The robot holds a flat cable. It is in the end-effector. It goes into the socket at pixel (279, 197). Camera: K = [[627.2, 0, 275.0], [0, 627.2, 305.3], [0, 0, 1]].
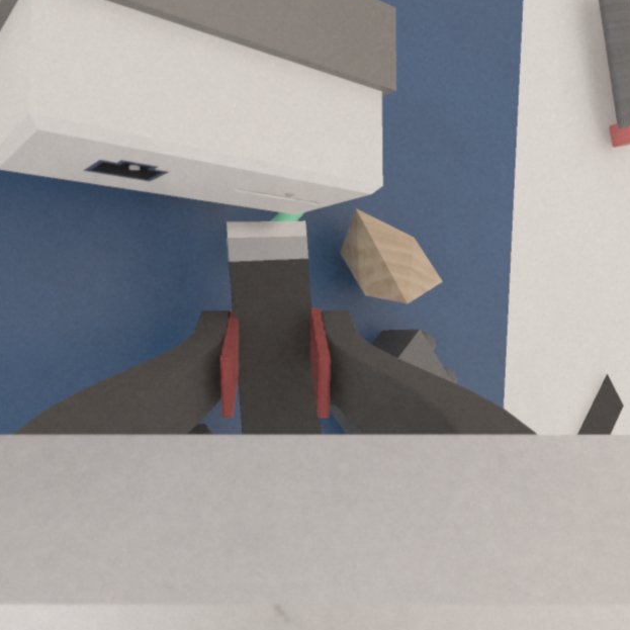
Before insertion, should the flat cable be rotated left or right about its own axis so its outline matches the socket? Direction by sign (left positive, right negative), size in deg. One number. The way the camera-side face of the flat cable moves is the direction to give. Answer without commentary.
-10
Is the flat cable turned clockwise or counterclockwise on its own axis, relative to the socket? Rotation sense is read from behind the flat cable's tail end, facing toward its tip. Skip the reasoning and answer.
Counterclockwise
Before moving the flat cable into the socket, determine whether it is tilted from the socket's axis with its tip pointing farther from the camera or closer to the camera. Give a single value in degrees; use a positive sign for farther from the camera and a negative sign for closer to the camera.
-3
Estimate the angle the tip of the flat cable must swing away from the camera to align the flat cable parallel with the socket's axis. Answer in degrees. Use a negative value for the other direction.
3
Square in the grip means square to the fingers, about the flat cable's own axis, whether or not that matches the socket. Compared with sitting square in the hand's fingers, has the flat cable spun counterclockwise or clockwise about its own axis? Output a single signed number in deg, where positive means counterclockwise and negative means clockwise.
-26
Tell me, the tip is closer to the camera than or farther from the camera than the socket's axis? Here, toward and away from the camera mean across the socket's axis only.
Farther
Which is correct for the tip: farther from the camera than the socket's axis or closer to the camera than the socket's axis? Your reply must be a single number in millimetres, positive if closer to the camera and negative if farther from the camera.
-17.5
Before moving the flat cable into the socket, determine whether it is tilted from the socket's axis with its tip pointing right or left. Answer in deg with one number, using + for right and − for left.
-4
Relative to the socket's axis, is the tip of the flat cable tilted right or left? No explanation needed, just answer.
Left
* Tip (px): x=266, y=221
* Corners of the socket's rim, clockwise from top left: x=234, y=190, x=238, y=189, x=320, y=203, x=315, y=204
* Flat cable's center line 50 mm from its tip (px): x=281, y=412
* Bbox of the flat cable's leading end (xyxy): [225, 221, 304, 222]
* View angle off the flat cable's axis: 82°
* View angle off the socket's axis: 77°
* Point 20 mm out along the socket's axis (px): x=279, y=282
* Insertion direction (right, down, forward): [0.00, -1.00, 0.06]
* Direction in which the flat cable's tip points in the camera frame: [-0.08, -1.00, 0.00]
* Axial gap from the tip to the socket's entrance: 2.5 mm
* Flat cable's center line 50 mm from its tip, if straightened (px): x=266, y=414
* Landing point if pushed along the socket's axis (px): x=266, y=212
